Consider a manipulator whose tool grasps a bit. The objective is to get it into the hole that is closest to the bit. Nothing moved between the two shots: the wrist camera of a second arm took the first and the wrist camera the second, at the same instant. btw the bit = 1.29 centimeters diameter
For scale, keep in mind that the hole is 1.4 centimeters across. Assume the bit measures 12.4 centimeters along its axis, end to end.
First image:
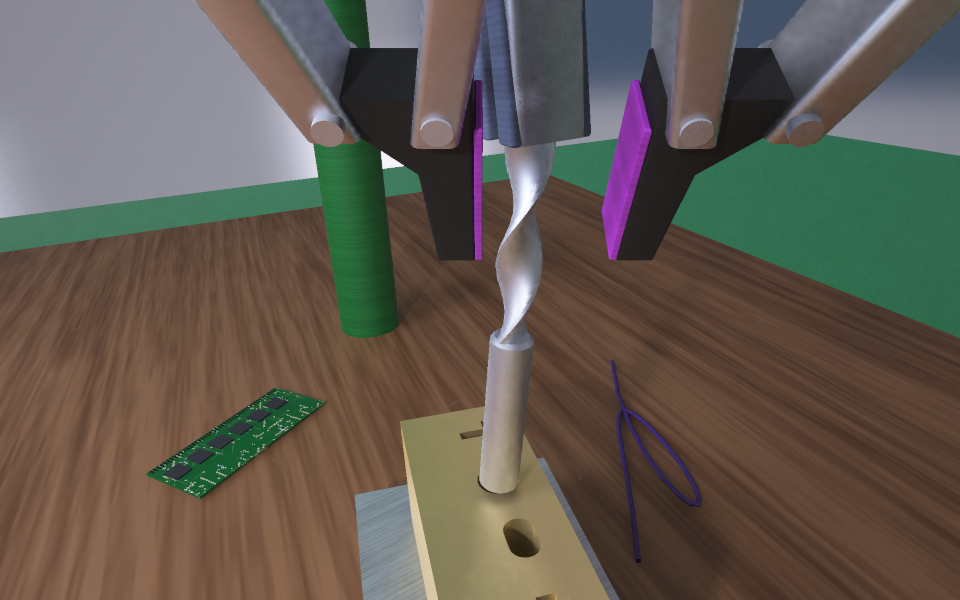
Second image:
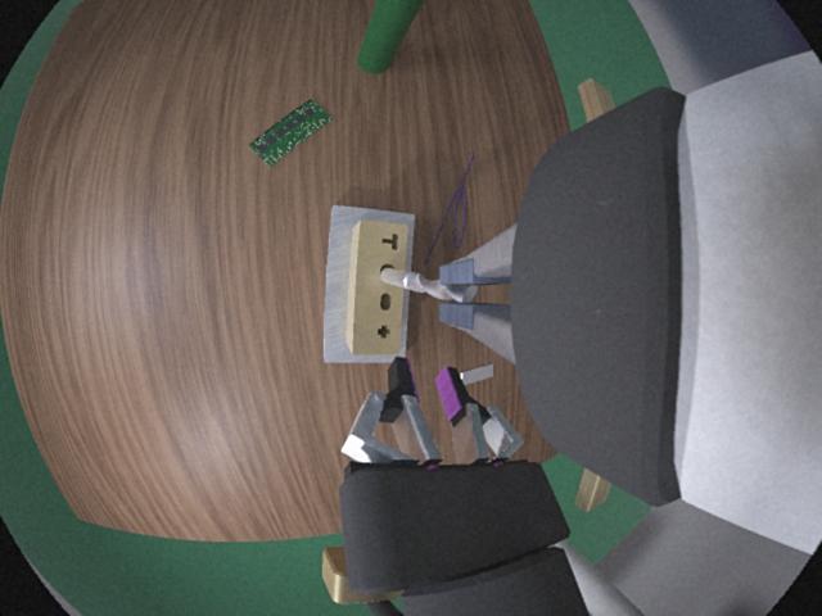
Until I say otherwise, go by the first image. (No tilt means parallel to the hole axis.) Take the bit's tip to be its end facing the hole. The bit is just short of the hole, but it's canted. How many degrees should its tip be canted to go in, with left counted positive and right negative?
-6.1°
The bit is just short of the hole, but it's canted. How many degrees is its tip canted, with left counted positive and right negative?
+6.1°
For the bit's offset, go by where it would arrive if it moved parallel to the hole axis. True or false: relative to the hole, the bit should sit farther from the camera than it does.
True
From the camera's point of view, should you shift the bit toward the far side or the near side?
The far side
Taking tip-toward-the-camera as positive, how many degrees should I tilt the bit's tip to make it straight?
2.5 degrees
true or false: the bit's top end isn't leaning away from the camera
true
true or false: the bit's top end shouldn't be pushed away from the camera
false
